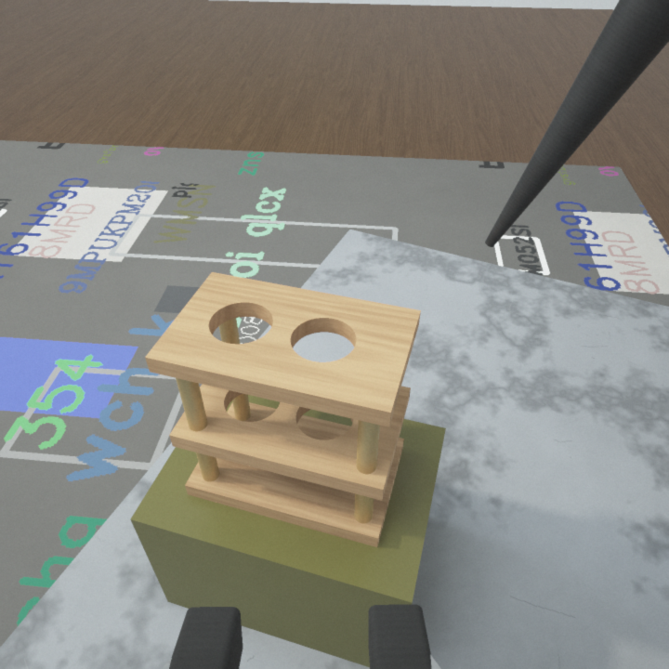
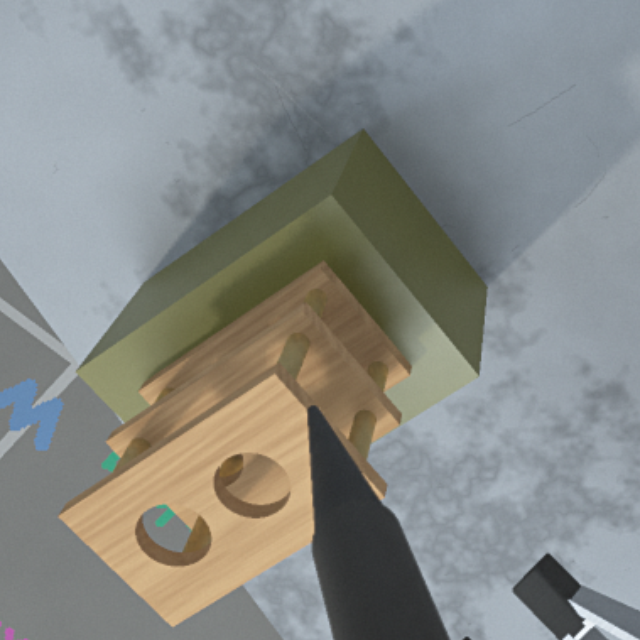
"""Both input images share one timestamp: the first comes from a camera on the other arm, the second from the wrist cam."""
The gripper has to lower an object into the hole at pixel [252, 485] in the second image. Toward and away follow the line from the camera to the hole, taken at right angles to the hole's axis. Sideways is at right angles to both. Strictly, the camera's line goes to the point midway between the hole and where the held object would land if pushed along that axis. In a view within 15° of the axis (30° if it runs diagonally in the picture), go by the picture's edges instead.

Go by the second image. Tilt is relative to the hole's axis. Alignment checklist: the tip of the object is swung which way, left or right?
left
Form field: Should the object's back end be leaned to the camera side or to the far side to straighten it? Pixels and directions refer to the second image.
The back end should be leaned 16° to the far side.
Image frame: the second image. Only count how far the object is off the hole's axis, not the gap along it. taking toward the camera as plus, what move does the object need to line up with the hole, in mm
-35.4 mm
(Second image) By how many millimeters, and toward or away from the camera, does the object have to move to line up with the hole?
35.4 mm away from the camera.
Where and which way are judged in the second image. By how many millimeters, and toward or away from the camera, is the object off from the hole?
35.4 mm toward the camera.
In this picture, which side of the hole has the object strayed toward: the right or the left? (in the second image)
It has strayed toward the right.
